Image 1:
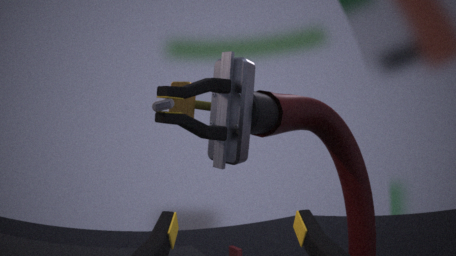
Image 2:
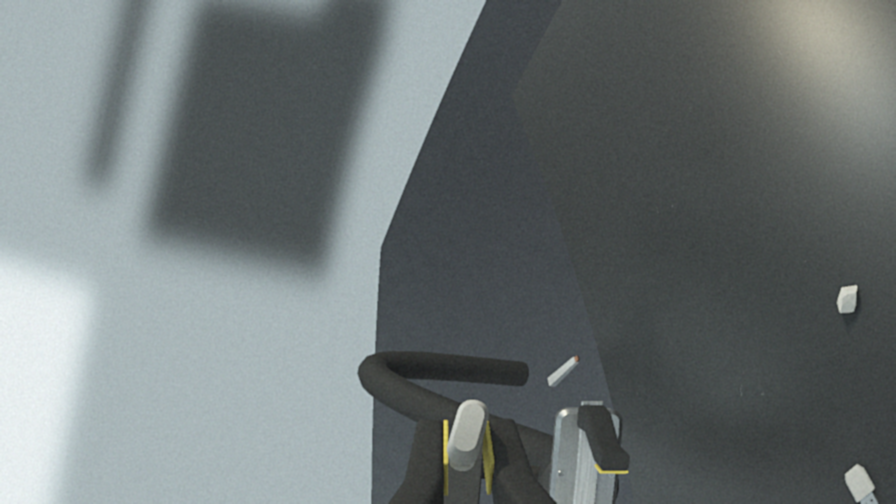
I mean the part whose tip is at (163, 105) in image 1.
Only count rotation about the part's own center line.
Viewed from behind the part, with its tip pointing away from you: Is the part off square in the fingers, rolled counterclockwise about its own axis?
No
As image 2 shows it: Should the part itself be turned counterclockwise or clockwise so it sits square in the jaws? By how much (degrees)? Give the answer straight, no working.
17 deg counterclockwise
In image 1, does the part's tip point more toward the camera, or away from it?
Toward
